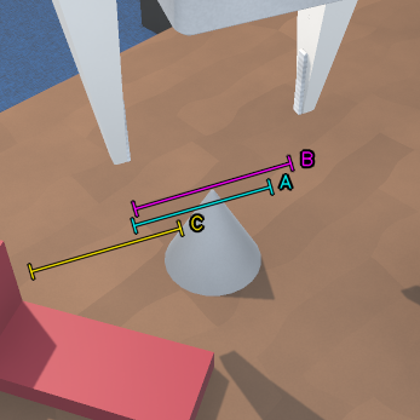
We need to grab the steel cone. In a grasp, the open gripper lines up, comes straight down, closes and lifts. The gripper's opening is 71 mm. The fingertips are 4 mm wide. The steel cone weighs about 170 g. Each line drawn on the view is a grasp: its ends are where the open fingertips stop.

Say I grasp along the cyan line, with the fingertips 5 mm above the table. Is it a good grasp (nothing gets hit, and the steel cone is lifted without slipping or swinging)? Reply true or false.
false
